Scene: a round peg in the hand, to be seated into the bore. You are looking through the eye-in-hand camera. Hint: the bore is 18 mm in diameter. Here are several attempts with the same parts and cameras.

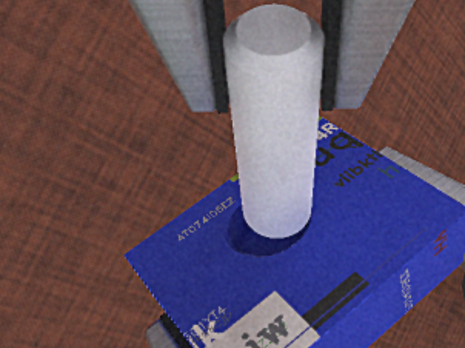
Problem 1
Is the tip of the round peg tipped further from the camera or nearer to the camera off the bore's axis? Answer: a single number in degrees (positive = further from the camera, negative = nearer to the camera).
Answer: 14
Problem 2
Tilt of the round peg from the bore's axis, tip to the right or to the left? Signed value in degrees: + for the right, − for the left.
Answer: -9
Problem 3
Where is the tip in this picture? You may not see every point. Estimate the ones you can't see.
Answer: [277, 212]
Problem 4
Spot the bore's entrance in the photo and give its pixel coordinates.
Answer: [266, 219]
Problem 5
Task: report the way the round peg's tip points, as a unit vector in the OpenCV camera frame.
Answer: [0.02, 0.55, 0.84]

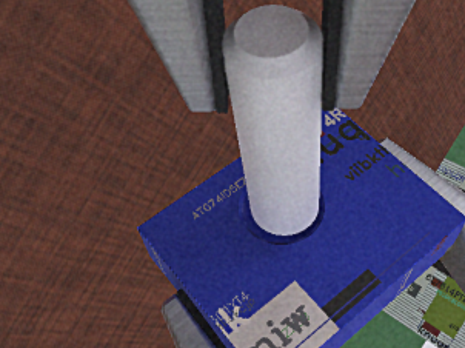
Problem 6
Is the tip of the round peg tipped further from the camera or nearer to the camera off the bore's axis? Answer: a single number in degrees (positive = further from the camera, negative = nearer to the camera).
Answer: 0
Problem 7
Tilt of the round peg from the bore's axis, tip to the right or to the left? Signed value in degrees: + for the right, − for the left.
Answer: 2
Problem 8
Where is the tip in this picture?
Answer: [285, 209]
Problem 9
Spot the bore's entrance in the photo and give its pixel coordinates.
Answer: [281, 205]
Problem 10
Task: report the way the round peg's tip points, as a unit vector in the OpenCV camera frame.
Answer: [0.06, 0.53, 0.85]

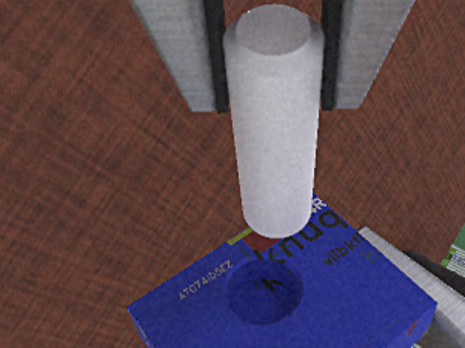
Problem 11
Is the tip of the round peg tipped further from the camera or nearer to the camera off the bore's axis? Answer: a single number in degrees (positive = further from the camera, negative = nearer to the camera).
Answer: 8
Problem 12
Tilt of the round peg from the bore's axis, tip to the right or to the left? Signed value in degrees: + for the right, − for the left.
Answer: 0
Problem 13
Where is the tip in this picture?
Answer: [277, 212]
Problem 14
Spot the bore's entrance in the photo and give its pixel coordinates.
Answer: [262, 288]
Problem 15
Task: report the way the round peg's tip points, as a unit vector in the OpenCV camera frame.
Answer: [0.02, 0.55, 0.84]

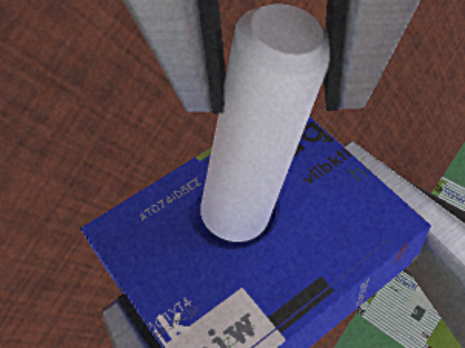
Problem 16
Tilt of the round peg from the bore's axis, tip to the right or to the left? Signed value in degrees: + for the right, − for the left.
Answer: -13
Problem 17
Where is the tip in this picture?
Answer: [233, 216]
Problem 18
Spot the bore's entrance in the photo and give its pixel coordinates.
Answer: [234, 208]
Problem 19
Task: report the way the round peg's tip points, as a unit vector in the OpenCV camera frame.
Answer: [-0.20, 0.57, 0.80]

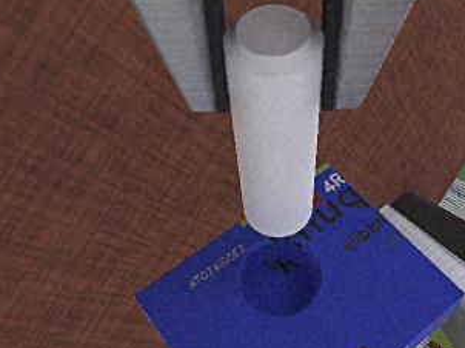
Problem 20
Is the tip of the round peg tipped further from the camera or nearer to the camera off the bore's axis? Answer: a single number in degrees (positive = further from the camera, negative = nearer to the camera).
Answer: 0
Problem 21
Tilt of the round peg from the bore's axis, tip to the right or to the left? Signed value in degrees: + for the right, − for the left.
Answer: 0
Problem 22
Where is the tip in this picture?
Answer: [278, 211]
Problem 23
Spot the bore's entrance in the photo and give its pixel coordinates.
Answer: [278, 275]
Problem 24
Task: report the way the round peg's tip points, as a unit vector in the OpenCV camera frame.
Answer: [0.02, 0.54, 0.84]

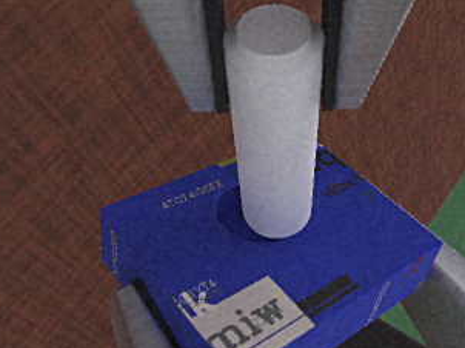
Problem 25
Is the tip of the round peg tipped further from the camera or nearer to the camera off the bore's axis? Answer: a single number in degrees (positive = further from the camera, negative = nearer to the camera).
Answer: 17
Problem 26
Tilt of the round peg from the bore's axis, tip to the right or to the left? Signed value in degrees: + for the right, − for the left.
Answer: 7
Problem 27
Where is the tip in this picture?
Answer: [277, 212]
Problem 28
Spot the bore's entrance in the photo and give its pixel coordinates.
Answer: [256, 208]
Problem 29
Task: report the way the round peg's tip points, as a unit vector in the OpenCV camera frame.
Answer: [0.02, 0.55, 0.84]

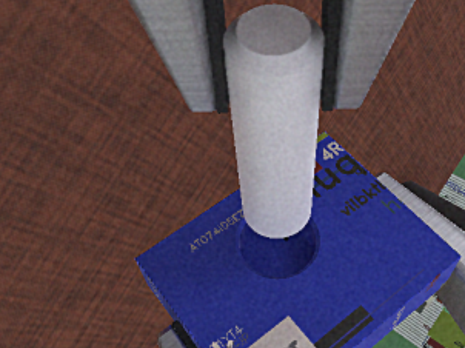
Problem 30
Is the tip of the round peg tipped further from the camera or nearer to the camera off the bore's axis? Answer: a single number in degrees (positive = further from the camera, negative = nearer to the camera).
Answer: 0
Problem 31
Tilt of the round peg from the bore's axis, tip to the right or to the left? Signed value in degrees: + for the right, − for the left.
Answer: 0
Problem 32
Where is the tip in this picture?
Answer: [277, 212]
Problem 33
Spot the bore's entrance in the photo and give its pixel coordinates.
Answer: [277, 239]
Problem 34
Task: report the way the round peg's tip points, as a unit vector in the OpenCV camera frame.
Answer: [0.02, 0.55, 0.84]

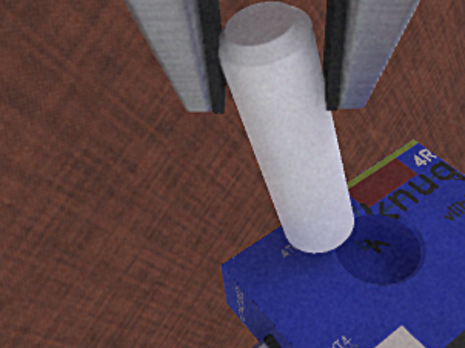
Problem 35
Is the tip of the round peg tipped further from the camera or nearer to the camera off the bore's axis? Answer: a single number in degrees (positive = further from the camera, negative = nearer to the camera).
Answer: 3
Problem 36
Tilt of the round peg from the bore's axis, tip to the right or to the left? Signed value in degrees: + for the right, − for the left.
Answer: 12
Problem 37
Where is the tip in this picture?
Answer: [320, 228]
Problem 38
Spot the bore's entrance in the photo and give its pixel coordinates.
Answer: [378, 245]
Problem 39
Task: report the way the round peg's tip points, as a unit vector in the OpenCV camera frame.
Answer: [0.23, 0.63, 0.74]
